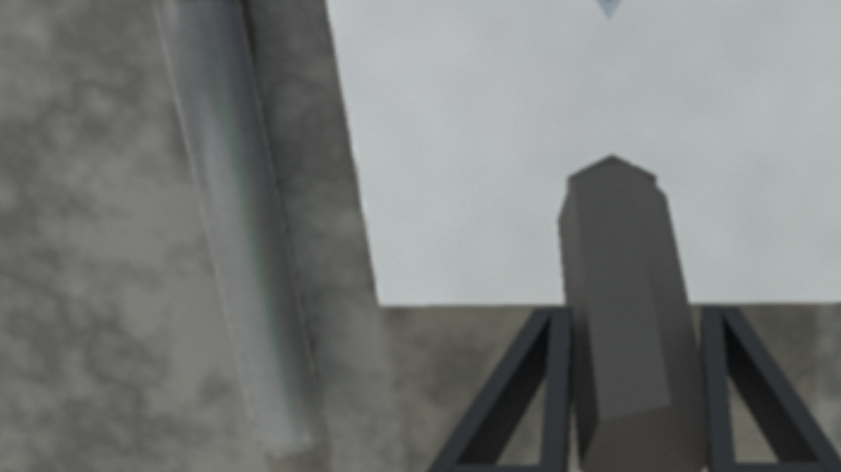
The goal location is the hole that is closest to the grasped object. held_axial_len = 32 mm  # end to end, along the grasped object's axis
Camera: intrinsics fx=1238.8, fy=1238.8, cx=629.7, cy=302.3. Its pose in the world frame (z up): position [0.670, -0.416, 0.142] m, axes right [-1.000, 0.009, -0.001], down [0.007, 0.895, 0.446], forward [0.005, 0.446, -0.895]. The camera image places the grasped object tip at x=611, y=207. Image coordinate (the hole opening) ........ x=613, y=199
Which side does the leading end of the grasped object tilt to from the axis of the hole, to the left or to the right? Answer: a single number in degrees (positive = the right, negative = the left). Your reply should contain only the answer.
-5
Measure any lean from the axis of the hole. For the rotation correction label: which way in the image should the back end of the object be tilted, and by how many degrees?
Left, 5°
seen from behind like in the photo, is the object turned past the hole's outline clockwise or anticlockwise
clockwise
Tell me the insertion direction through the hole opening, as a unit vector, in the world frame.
[0.00, -0.21, -0.98]
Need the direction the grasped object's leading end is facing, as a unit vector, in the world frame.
[0.10, -0.22, -0.97]
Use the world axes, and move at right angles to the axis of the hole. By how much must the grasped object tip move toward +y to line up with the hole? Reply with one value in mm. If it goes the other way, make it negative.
6.2
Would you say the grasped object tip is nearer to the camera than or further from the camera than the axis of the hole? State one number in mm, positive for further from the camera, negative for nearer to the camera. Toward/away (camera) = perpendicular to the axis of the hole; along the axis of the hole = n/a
-6.4
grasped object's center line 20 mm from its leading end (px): x=632, y=347
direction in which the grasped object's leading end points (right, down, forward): [-0.10, -0.63, 0.77]
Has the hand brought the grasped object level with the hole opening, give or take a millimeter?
no
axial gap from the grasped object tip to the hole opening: 10.8 mm
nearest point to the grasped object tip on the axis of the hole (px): x=611, y=262
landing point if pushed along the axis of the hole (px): x=612, y=146
